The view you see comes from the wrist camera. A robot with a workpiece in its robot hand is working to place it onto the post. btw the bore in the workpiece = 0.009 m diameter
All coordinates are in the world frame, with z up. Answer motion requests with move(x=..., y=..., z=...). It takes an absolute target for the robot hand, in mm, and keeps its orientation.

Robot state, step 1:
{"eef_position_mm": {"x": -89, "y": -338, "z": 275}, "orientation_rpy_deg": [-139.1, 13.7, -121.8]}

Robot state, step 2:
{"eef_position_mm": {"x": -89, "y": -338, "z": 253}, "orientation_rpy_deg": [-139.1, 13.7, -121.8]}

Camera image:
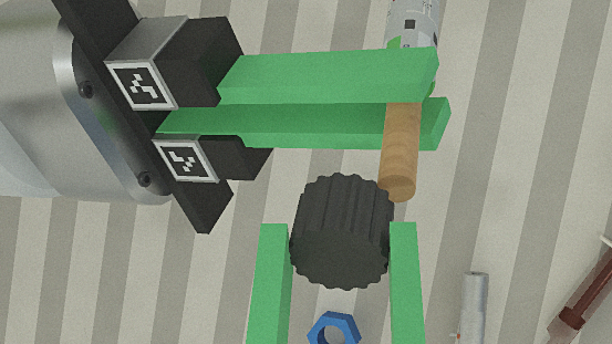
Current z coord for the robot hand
253
